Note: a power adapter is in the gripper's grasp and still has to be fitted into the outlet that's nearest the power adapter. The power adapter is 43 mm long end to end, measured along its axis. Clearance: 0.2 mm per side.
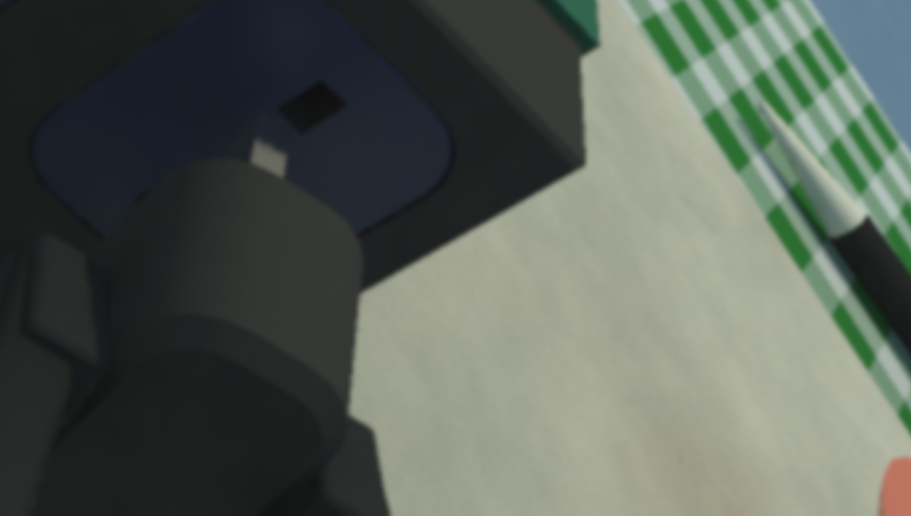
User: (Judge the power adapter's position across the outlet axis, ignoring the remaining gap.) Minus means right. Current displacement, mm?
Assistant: 3 mm
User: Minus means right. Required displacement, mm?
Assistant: -3 mm
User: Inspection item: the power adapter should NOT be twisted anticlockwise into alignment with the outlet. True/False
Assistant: True
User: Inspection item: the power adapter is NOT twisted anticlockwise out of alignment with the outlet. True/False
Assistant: False
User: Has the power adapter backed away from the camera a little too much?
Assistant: Yes
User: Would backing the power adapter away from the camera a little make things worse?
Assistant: Yes
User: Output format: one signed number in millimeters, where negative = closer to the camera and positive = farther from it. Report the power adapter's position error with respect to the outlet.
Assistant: 4
